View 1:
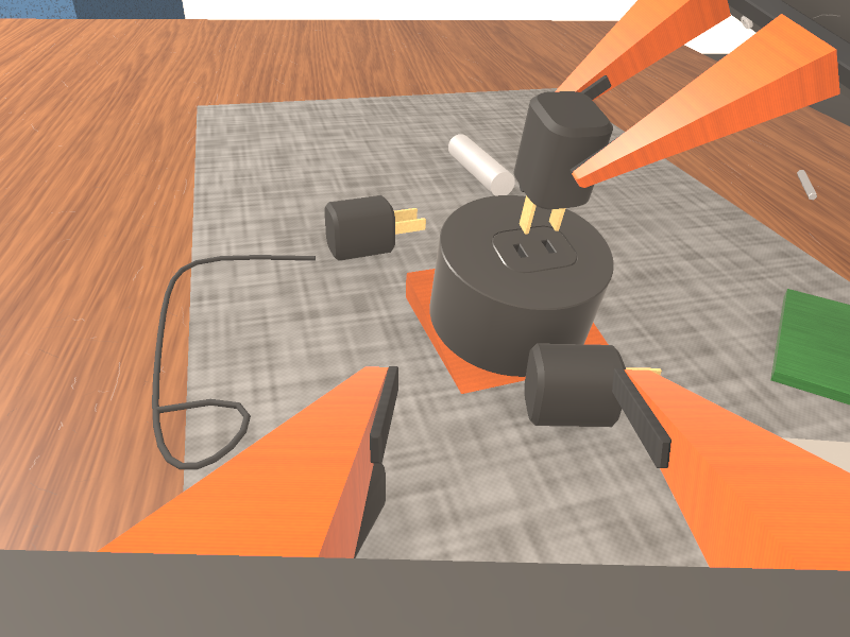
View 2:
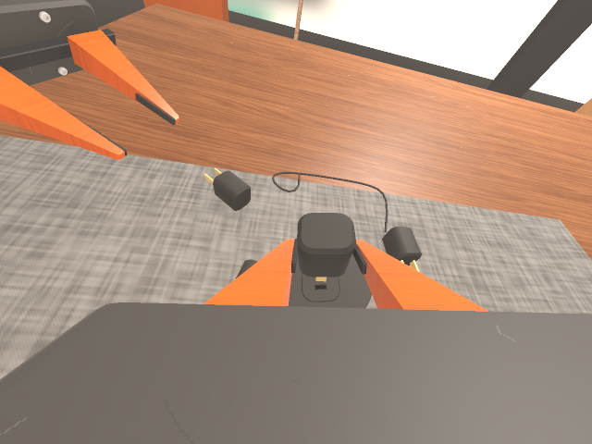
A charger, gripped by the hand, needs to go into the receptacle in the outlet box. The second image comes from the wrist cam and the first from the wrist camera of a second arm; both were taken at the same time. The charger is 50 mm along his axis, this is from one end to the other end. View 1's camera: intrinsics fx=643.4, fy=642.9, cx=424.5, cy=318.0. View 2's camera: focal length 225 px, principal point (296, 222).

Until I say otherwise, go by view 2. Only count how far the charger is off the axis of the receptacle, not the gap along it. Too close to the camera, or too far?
Too far.

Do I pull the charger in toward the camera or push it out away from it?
Pull it in toward the camera, 0.8 mm.
